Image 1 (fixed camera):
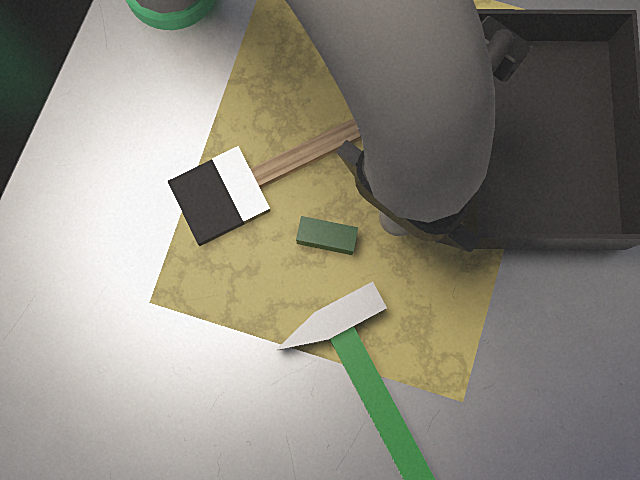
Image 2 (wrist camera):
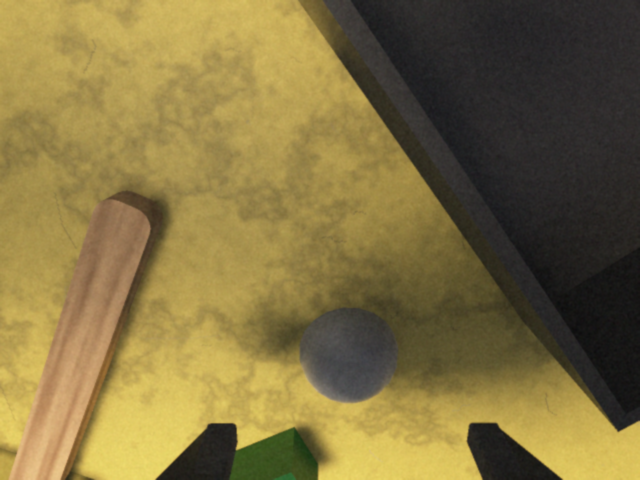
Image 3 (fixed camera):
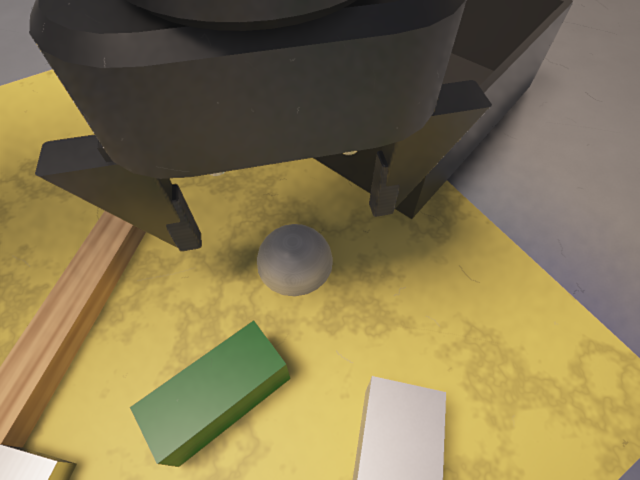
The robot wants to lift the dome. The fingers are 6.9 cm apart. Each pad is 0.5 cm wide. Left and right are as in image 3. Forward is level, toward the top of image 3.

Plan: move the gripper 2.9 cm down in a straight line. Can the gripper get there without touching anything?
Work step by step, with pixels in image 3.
Path of the gripper's tip: (288, 224) to (293, 260)
Height above the table: 3.7 cm to 0.8 cm
Nothing is in the way.
Answer: Yes.
